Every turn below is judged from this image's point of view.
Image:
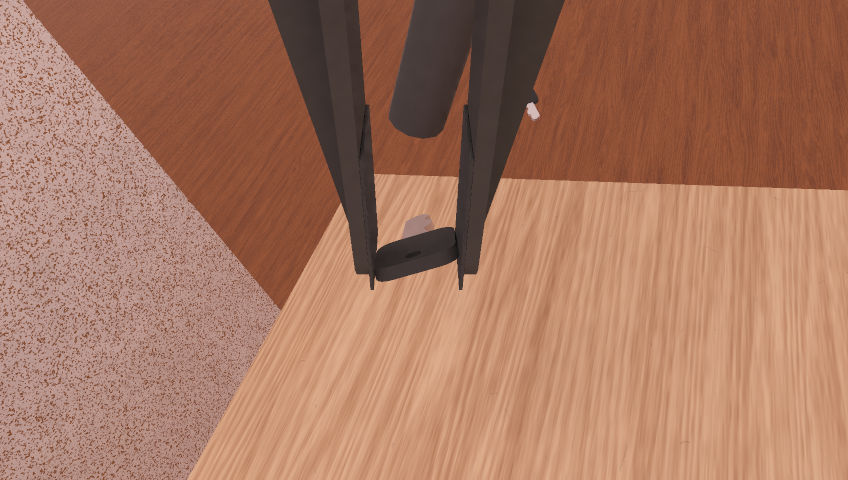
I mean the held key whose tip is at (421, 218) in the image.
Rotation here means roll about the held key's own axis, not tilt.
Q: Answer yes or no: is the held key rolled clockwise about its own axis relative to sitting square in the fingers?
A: no
